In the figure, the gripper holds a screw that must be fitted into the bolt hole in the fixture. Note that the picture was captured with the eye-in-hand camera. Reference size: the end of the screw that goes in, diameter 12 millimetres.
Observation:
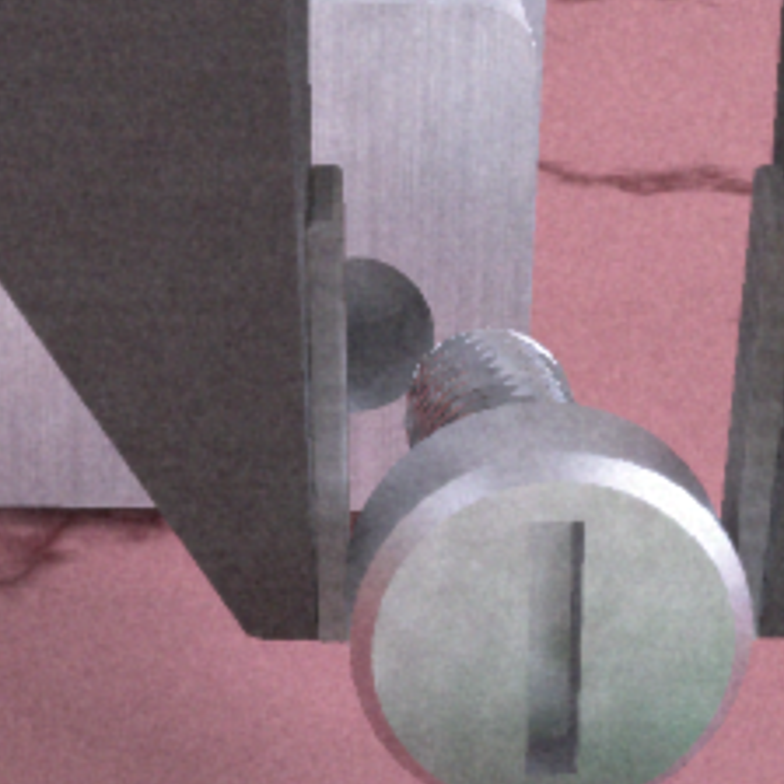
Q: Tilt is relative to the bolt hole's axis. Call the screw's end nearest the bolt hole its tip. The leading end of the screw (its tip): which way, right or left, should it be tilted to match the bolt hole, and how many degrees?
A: Right, 2°
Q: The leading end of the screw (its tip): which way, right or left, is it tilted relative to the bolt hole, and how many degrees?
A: Left, 2°
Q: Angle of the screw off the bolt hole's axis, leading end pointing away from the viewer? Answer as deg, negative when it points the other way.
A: 0
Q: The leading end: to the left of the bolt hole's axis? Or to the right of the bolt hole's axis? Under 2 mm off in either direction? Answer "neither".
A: Right
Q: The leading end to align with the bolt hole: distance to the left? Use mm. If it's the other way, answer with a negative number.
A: 10
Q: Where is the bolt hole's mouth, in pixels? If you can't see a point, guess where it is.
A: [352, 335]
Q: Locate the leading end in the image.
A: [486, 404]
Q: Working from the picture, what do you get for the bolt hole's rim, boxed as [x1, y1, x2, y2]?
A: [270, 256, 433, 411]
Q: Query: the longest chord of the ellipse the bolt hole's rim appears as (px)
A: 164 px
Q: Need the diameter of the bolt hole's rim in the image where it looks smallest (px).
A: 154 px
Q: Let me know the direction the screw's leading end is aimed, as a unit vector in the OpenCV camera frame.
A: [-0.08, -0.38, 0.92]
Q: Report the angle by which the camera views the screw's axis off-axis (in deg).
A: 21°
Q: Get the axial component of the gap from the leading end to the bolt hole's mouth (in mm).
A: 24 mm
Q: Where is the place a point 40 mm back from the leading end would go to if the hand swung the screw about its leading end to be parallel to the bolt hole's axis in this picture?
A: [525, 654]
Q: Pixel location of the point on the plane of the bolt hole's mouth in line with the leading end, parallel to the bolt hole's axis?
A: [470, 299]
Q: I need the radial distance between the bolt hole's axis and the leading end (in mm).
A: 10 mm
